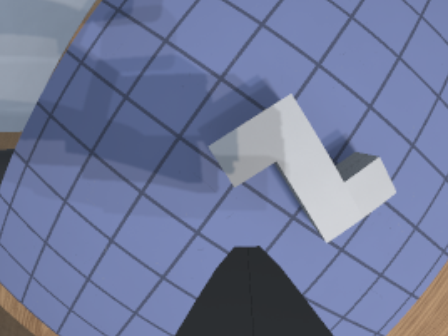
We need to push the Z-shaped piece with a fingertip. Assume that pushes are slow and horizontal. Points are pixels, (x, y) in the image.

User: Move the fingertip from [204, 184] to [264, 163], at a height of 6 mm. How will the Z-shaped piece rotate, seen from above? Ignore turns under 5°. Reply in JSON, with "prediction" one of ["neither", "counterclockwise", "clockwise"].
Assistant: {"prediction": "clockwise"}
